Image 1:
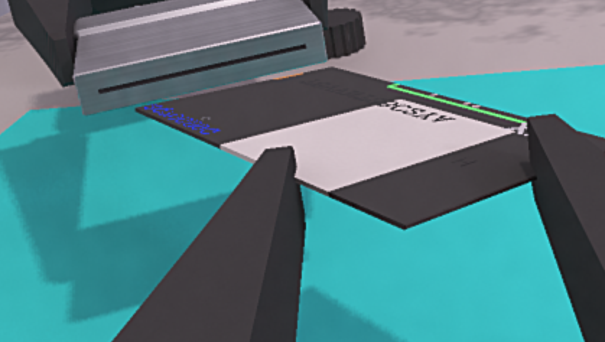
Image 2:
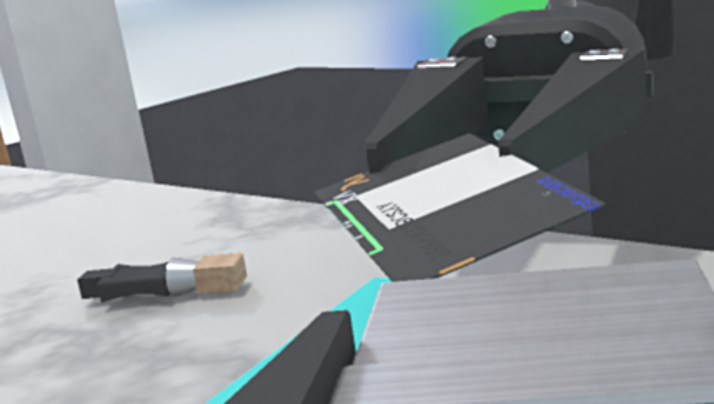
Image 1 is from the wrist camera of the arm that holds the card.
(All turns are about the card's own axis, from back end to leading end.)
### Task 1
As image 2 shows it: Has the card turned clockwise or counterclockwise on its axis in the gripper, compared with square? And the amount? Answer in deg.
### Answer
8 degrees counterclockwise

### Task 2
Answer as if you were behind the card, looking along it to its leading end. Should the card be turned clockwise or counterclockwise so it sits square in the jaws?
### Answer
counterclockwise

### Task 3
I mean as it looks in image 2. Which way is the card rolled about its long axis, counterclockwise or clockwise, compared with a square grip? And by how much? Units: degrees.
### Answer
8 degrees counterclockwise
